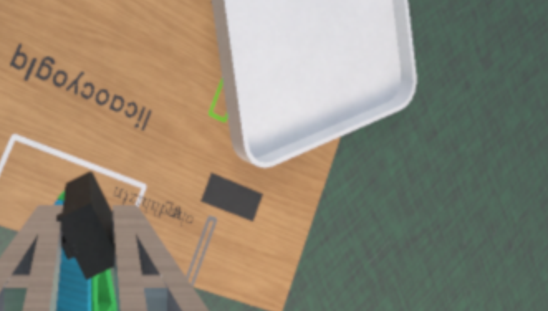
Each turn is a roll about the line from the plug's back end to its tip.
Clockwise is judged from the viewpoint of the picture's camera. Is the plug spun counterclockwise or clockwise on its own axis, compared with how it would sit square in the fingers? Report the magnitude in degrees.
Counterclockwise, 26°
